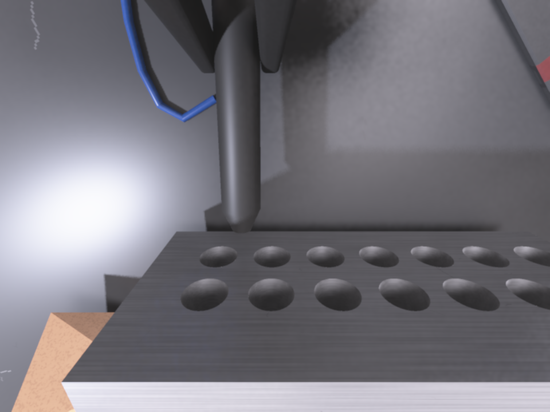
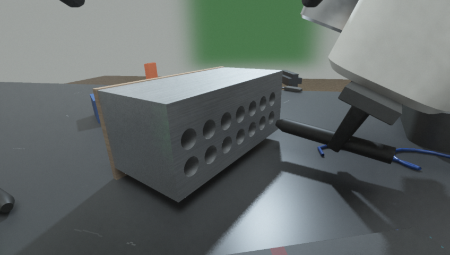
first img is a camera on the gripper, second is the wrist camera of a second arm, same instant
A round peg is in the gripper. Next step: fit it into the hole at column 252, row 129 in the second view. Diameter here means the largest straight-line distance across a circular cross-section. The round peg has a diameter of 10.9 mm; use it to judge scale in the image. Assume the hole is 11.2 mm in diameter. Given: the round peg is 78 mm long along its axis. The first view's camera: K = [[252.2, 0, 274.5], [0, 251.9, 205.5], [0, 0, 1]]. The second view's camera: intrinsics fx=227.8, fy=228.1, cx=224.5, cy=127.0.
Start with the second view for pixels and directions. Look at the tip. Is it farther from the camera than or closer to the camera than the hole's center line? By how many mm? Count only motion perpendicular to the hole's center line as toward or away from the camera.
23.2 mm farther
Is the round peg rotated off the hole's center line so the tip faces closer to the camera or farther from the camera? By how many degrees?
1 degree closer
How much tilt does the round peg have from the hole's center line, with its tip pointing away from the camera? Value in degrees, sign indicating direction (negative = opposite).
-1
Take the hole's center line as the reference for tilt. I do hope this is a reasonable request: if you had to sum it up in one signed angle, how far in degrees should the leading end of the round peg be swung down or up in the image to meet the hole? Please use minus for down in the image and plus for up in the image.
-5°
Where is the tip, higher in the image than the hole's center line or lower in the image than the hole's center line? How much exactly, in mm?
8.5 mm higher
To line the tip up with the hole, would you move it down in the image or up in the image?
Down
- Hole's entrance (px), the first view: x=325, y=256
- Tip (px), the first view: x=241, y=229
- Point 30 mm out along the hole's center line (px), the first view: x=334, y=156
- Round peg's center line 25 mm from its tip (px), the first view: x=239, y=141
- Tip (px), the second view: x=276, y=123
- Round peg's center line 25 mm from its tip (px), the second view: x=307, y=131
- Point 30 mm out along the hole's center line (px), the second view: x=291, y=138
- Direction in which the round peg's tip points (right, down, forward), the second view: [-0.79, -0.27, 0.55]
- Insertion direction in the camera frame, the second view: [-0.80, -0.19, 0.56]
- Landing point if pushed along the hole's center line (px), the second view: x=267, y=121
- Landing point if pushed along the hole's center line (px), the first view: x=243, y=254
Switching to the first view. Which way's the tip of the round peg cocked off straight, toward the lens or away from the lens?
Toward
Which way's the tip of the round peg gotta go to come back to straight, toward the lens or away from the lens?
Away
